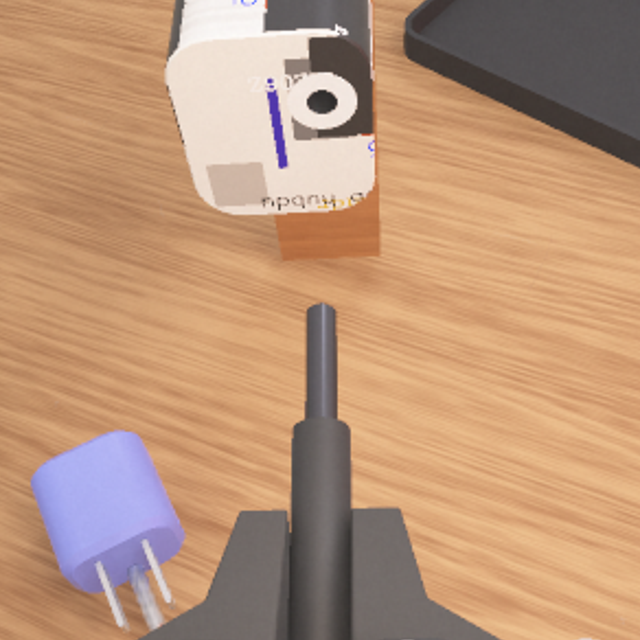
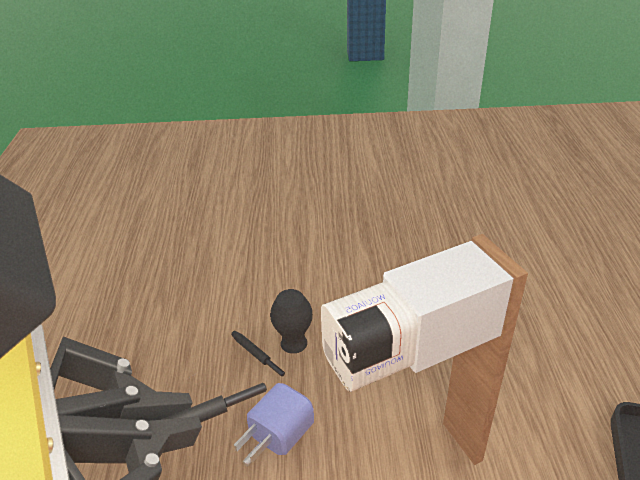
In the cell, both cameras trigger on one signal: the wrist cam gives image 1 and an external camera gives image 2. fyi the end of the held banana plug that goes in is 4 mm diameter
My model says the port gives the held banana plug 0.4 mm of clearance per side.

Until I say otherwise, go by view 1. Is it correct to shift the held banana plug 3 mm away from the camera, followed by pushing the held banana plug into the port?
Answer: Not yet. That move goes the wrong way. Shift the held banana plug 3 mm toward the camera. Then push it straight in.

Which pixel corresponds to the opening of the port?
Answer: [322, 102]

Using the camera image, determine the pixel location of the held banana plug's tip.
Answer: [321, 309]

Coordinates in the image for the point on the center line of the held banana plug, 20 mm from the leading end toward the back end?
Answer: [321, 445]

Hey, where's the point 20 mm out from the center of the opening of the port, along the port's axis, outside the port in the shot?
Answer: [322, 201]

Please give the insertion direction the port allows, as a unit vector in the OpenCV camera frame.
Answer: [0.01, -0.85, 0.53]

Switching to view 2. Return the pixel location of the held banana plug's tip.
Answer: [265, 386]

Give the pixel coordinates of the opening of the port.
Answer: [343, 351]

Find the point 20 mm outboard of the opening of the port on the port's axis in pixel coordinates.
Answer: [301, 368]

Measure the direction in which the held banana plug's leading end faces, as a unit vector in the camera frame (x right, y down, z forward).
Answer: [0.89, -0.29, 0.34]

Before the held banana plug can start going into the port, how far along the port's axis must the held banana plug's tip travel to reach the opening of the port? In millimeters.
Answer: 37 mm

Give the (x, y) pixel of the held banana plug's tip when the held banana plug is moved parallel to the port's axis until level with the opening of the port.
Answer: [343, 354]

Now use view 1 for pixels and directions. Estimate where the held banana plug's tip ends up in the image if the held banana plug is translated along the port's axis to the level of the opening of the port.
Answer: [321, 114]

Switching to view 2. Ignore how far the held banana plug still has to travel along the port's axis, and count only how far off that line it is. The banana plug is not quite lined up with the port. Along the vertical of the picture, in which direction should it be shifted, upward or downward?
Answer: Upward

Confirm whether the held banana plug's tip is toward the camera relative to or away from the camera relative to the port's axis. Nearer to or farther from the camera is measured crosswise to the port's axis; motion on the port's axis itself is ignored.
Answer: away
